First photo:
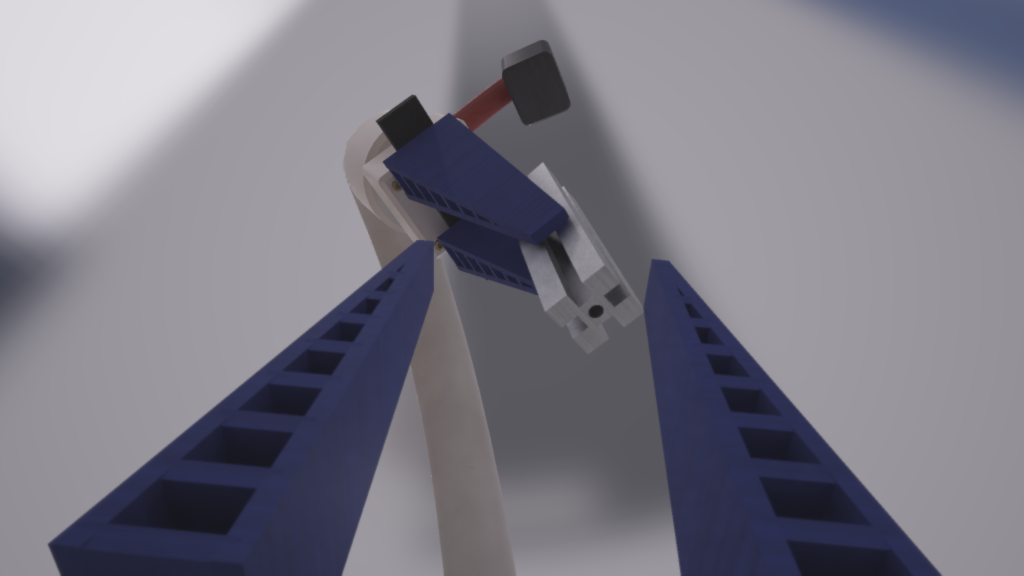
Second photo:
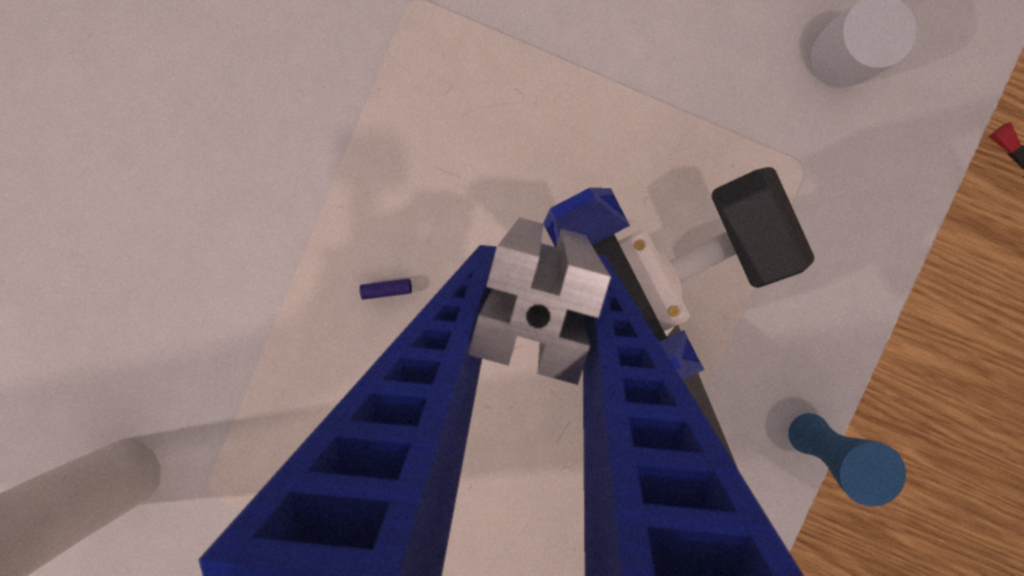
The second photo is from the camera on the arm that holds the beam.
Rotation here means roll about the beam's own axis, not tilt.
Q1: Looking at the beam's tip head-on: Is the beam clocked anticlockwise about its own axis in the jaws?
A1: Yes

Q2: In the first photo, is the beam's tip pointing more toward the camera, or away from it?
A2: Toward
